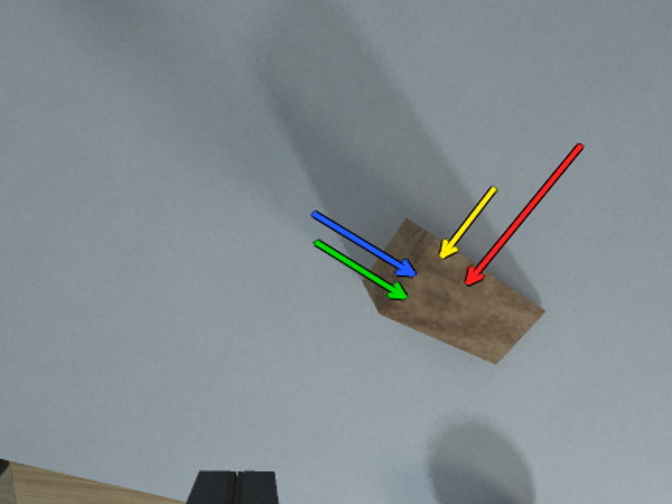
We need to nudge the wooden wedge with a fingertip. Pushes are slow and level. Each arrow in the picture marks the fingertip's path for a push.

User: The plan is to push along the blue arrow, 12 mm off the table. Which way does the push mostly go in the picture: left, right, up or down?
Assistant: right

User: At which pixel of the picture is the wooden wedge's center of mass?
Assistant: [444, 292]

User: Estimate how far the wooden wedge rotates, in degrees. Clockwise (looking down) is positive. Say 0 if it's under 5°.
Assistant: 0
